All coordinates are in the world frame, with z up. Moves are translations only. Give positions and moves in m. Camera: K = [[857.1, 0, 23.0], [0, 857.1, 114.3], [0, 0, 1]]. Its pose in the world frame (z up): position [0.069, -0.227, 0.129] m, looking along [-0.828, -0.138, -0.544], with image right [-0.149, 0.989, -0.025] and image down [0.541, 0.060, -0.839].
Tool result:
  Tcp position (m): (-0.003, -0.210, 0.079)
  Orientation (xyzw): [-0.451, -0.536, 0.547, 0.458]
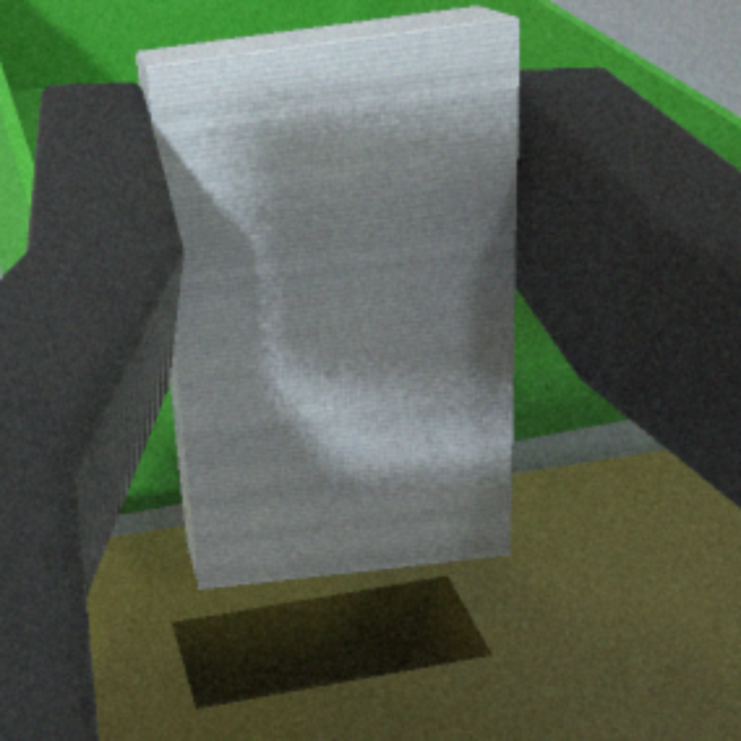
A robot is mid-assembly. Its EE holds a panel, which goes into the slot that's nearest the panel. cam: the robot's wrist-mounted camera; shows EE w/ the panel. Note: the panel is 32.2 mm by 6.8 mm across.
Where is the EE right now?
(-0.003, -0.210, 0.079)

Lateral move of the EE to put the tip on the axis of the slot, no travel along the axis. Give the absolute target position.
(-0.001, -0.209, 0.079)

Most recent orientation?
[-0.451, -0.536, 0.547, 0.458]
